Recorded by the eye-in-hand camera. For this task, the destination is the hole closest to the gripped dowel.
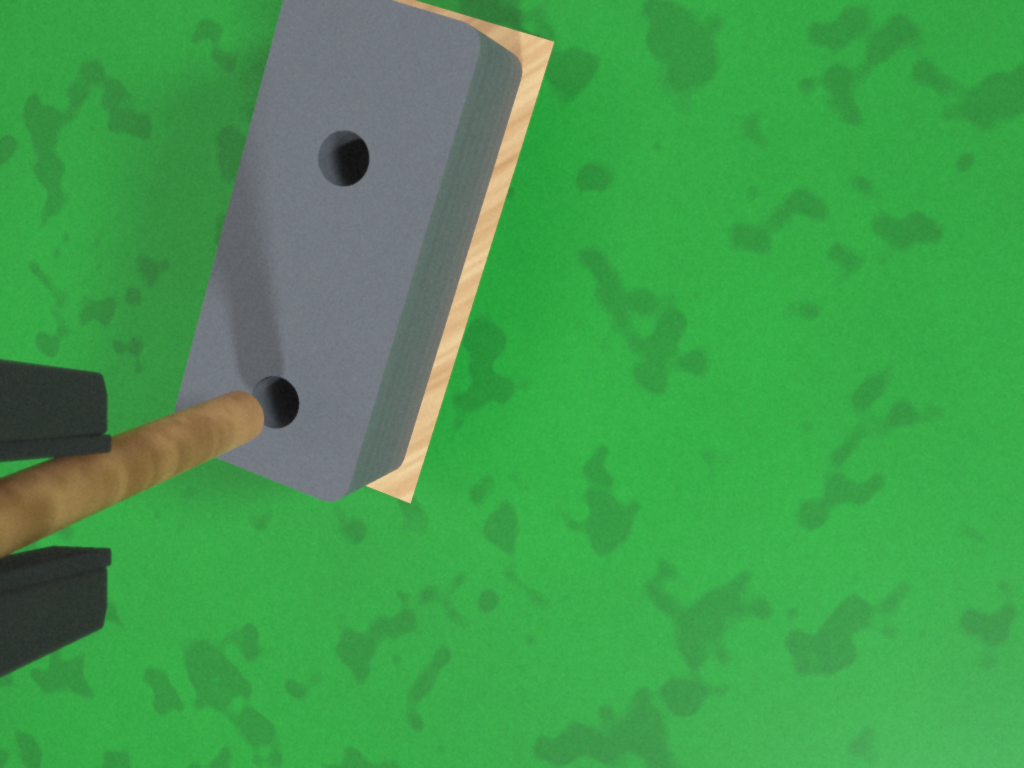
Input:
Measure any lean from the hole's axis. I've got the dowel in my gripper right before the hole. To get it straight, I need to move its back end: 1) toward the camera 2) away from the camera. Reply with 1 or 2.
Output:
1
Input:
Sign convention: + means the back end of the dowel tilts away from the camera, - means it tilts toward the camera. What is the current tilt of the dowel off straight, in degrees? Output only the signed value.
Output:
+2
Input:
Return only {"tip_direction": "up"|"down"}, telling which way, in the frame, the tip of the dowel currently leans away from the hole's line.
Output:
{"tip_direction": "up"}
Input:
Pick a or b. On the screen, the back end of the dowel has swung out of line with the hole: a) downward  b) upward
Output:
a
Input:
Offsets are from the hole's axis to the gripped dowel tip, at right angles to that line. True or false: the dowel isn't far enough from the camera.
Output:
False
